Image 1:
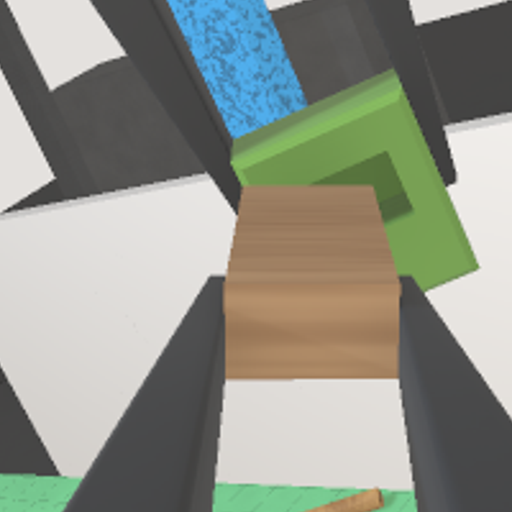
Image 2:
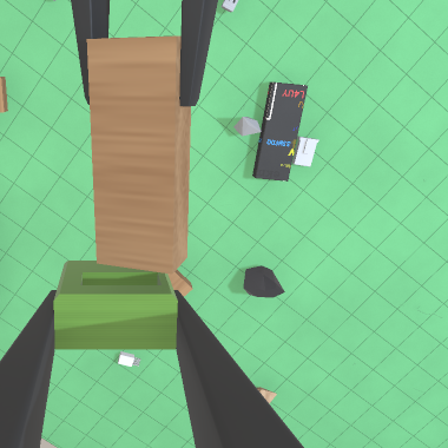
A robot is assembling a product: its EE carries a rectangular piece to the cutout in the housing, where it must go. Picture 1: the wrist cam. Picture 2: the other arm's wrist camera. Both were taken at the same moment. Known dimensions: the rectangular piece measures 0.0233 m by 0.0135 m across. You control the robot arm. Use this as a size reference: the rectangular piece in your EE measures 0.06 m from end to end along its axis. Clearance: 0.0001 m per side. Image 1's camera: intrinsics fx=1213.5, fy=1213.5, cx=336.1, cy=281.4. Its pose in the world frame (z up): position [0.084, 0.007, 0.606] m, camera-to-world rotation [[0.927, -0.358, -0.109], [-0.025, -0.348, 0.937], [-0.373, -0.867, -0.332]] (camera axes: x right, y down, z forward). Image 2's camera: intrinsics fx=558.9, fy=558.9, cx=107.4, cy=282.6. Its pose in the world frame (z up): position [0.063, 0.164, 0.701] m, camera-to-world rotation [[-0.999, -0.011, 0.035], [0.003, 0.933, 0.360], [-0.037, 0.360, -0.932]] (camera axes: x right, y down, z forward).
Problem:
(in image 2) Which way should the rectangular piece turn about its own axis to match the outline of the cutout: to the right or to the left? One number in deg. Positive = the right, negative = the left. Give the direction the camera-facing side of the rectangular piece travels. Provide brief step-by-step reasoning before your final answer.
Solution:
Across its tip, its midline runs from (106, 255) to (180, 265)
Matched to the cutout, that would run from (102, 261) to (181, 259)
So it's rolled about 25° to the left
Answer: 25
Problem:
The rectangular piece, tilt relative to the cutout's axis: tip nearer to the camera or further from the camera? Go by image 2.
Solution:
Further
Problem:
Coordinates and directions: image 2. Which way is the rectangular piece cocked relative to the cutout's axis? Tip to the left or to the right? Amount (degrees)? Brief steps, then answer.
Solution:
Tip at (142, 260)
50 mm back along its center line: (140, 80)
If it were straight, that would be at (145, 79)
The difference has a component of 5.2 px to the left
At about 3.81 px/mm, that's 5.2 / 3.81 = 1.4 mm
Its back end leans asin(1.4 / 50) = 2° that way, so its tip points to the right
Answer: 2 degrees right
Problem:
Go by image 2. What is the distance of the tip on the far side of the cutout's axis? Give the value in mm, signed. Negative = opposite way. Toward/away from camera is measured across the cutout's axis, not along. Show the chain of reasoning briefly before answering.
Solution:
Image 2: tip at (142, 260), cutout at (120, 278)
Image 1: tip at (307, 221), cutout at (343, 207)
Let g be the gap along the axis, d the offset away from image 2's camera, and s the offset to the right in image 2
s ≈ 6.3 mm
In image 2 it looks 5.4 mm out along the axis: 0.96 g + 0.29 d - 0.01 s = 5.4
In image 1 it looks 1.5 mm out along the axis: 0.35 g + 0.91 d + 0.21 s = 1.5
Solving: g = 6.4 mm, d = -2.3 mm
Answer: -2.3
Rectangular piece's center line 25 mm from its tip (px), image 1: (309, 259)
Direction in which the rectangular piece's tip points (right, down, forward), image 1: [-0.03, -0.29, 0.96]
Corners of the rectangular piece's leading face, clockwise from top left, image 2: (96, 263), (115, 248), (187, 257), (172, 274)
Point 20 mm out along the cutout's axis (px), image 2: (121, 213)
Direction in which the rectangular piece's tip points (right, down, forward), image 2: [0.03, 0.91, 0.41]
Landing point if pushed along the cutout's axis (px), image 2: (141, 281)
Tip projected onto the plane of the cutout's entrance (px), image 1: (307, 209)
